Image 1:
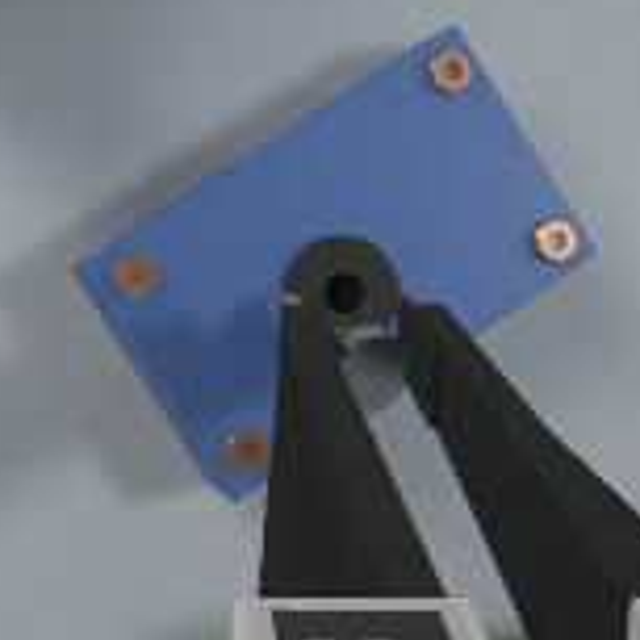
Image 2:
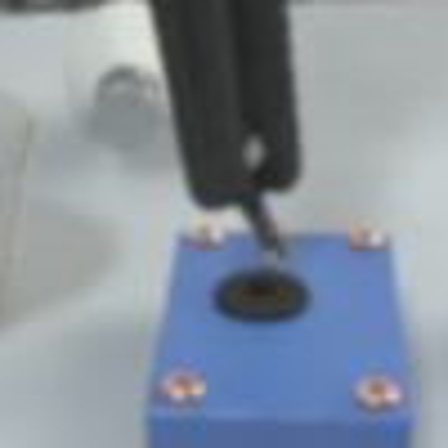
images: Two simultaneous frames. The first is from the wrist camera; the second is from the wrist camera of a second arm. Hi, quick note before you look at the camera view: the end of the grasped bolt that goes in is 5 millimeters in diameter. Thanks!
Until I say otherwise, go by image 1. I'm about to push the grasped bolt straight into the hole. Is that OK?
No. Tilt the grasped bolt's tail end 21° toward the top of the picture and 17° nearer to the camera, pivoting on its leading end. Move the grasped bolt 2.4 mm toward the top of the picture and 9.3 mm further from the camera. Then guide it straight in.
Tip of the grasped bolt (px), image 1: (285, 308)
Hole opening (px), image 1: (344, 293)
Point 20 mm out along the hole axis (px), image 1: (389, 293)
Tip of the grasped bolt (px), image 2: (281, 260)
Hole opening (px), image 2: (261, 289)
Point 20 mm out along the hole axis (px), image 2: (264, 182)
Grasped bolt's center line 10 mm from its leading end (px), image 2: (257, 214)
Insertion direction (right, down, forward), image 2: [0.03, 0.84, 0.55]
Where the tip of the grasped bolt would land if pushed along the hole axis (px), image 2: (281, 267)
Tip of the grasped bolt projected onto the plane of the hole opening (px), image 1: (282, 308)
